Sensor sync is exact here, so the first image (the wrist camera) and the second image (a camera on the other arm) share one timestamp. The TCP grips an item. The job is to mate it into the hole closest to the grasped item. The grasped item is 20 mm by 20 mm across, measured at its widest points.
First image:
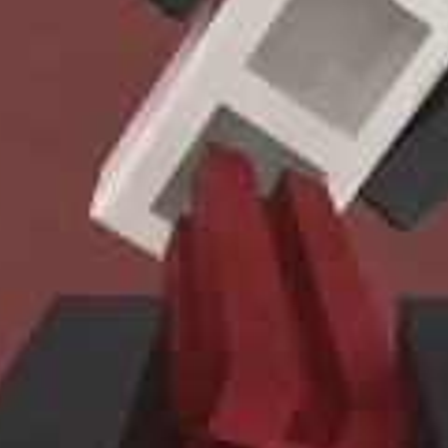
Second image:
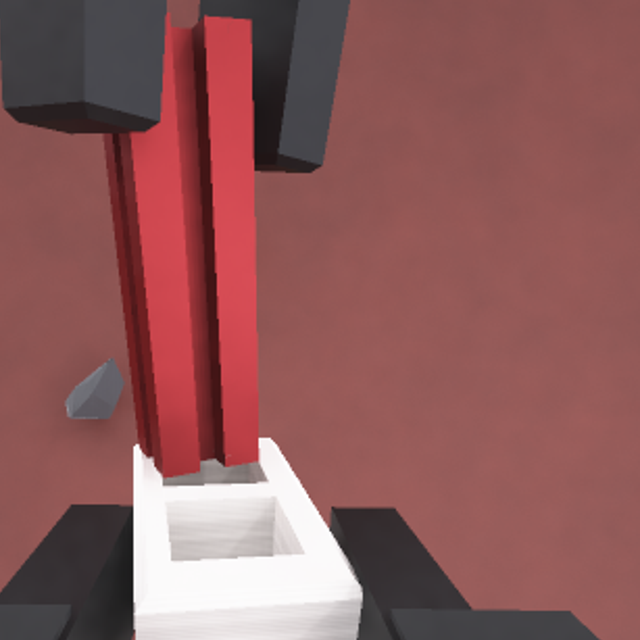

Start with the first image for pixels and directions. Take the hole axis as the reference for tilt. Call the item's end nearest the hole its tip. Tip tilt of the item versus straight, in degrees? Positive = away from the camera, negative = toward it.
-4°
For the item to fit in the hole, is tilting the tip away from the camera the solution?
Yes
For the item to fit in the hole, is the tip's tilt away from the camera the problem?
No
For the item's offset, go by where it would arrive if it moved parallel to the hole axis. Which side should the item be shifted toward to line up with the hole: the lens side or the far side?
the lens side
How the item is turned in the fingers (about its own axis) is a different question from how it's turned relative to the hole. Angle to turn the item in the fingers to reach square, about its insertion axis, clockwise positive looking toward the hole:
-22°
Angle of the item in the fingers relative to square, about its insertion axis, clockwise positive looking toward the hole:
+22°
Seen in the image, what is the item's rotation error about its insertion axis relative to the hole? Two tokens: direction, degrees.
anticlockwise 13
